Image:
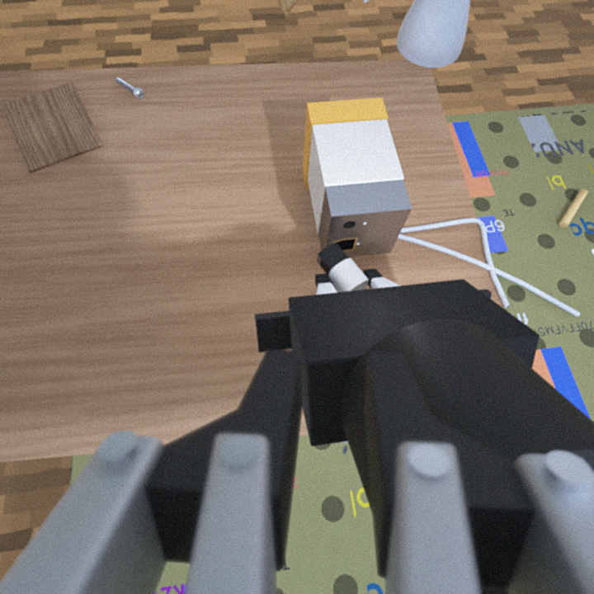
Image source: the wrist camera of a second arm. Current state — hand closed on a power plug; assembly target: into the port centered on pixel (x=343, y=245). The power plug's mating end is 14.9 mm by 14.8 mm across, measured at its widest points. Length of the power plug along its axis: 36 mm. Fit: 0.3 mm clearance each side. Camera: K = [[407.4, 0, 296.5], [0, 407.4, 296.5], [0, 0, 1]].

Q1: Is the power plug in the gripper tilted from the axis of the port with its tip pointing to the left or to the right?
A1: Left
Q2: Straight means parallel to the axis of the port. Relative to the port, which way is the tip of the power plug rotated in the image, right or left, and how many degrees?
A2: Left, 26 degrees
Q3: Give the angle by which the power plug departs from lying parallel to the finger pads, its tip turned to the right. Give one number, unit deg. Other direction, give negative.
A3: -26
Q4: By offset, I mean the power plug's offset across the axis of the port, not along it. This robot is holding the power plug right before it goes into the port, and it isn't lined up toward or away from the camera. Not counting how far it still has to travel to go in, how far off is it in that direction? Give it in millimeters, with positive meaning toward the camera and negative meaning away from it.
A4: +13.5 mm
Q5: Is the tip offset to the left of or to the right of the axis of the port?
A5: Left
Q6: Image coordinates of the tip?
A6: [325, 252]
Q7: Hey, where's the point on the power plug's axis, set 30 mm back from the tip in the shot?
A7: [351, 284]
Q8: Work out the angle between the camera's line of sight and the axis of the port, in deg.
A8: 61°
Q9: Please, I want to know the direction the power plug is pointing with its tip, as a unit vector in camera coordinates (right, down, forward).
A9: [-0.56, -0.76, 0.34]
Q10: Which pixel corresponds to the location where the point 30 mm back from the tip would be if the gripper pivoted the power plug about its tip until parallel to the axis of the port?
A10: [333, 291]
